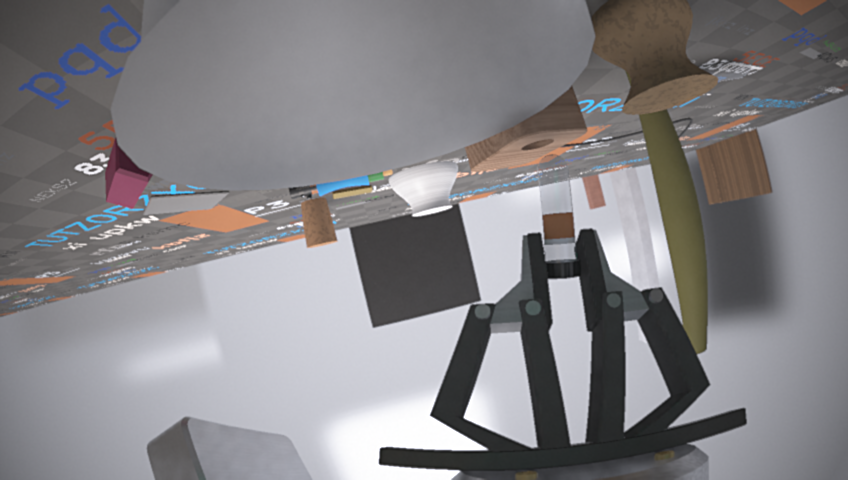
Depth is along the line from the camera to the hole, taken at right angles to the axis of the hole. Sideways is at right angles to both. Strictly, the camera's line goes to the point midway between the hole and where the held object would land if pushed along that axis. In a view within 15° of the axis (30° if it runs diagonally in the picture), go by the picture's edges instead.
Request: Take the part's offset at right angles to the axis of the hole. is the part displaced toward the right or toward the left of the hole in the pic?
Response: toward the right
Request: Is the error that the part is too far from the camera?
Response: No
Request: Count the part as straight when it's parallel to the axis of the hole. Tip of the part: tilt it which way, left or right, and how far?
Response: 9° to the left
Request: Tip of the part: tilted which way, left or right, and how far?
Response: 9° to the right
